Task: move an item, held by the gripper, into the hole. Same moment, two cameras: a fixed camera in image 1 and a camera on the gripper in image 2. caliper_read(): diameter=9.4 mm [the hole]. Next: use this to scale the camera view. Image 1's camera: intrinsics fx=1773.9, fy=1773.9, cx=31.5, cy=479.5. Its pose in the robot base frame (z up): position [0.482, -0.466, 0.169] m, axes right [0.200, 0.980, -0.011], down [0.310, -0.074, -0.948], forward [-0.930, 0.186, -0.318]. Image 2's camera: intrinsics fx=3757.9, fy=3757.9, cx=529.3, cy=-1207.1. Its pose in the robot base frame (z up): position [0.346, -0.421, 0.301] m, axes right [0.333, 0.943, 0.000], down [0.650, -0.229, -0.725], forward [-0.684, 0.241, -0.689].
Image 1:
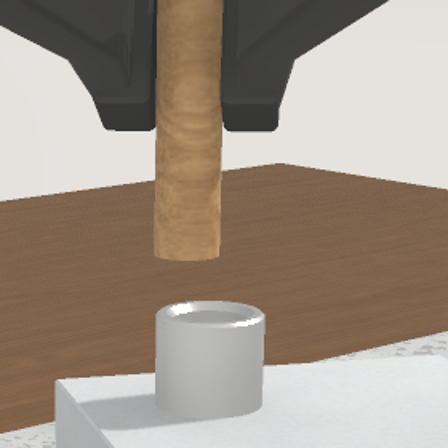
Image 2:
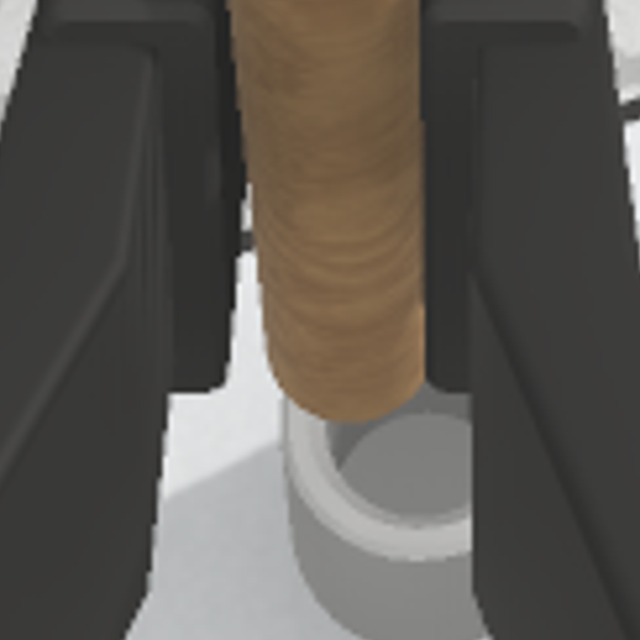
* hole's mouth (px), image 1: (210, 312)
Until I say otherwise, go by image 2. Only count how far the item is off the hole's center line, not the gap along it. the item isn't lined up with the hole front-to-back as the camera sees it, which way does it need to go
forward, toward the camera
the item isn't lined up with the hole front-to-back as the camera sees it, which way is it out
back, away from the camera
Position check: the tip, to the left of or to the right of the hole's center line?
left
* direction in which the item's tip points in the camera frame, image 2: [0.00, 0.73, 0.69]
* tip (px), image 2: (351, 336)
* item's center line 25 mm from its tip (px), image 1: (190, 51)
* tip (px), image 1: (186, 254)
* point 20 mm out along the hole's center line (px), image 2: (411, 222)
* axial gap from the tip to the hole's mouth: 0.73 cm
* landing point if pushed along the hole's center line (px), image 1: (185, 310)
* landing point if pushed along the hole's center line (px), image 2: (356, 402)
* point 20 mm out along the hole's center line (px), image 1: (213, 153)
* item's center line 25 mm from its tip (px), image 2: (333, 78)
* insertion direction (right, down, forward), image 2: [0.00, 0.72, 0.69]
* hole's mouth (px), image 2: (420, 412)
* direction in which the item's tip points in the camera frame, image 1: [0.01, 0.95, 0.32]
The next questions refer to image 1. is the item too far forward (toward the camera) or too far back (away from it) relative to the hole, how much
too far back, 0.6 mm
